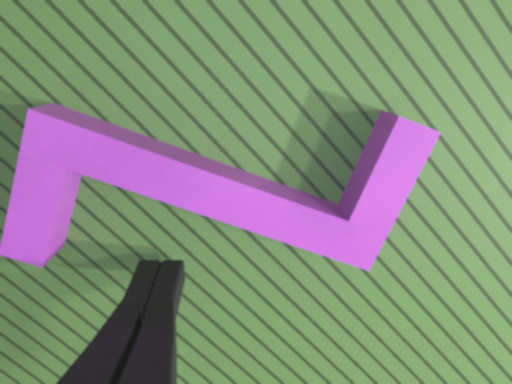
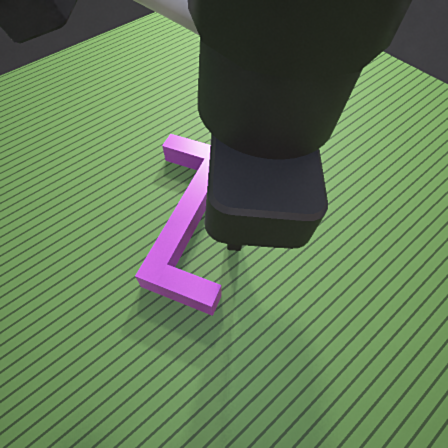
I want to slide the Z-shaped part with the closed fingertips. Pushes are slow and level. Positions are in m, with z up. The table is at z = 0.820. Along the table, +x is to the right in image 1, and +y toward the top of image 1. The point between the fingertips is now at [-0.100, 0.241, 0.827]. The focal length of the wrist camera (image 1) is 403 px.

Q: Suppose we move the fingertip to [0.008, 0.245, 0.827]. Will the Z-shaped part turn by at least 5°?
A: No.
